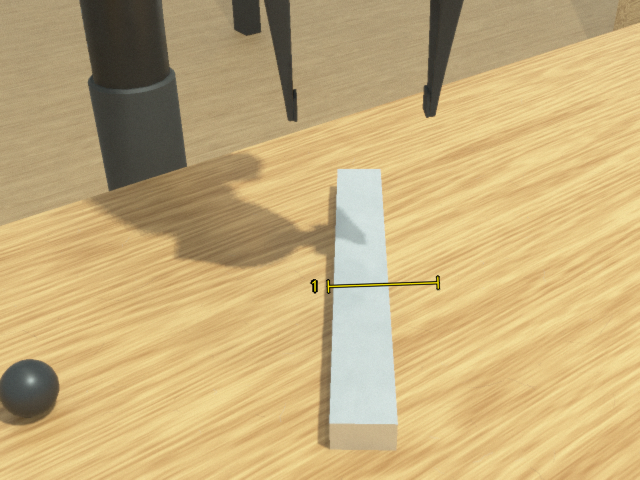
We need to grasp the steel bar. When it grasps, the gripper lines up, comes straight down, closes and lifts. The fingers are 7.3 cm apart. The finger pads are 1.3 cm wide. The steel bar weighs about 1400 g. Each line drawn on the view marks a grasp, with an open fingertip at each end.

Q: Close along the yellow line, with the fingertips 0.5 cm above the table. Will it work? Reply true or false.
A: true

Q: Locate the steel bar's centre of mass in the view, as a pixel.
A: (360, 279)
